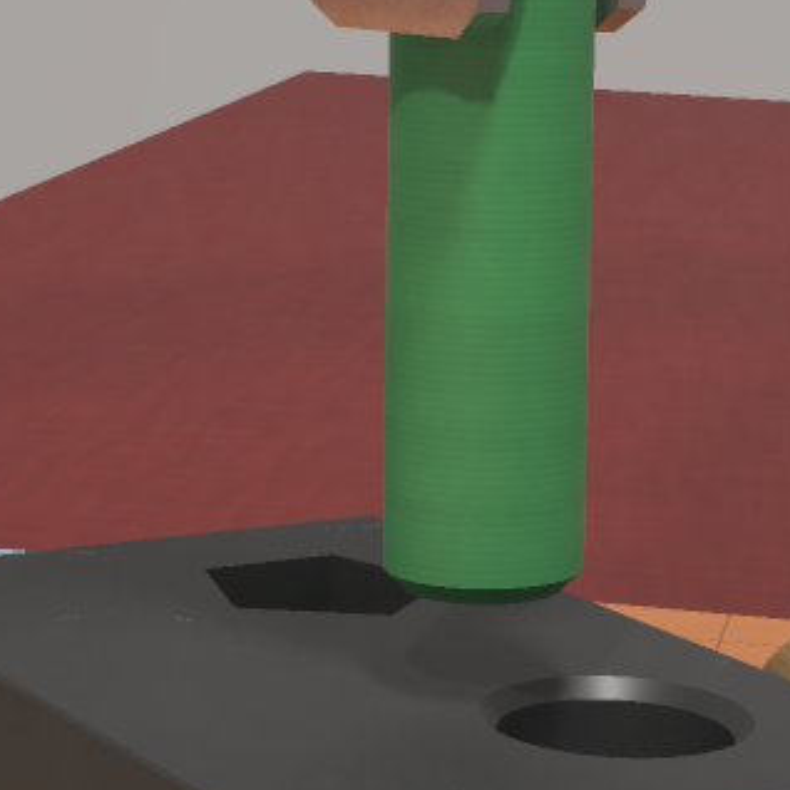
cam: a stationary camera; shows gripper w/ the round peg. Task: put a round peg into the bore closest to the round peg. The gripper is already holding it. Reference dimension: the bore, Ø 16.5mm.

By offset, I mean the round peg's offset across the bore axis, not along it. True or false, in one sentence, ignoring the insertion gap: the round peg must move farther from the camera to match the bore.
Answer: False, it must not move farther from the camera.
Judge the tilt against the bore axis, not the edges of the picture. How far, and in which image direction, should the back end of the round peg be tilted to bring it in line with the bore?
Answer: 2° to the right
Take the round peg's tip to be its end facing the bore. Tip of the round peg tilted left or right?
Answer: Right
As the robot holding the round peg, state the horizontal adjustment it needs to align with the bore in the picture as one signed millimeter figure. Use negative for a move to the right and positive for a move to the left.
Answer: -9.8 mm
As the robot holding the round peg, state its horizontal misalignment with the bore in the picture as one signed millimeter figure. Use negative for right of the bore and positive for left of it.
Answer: +9.8 mm
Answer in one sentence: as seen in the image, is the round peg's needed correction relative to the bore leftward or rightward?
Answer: Its needed correction is rightward.
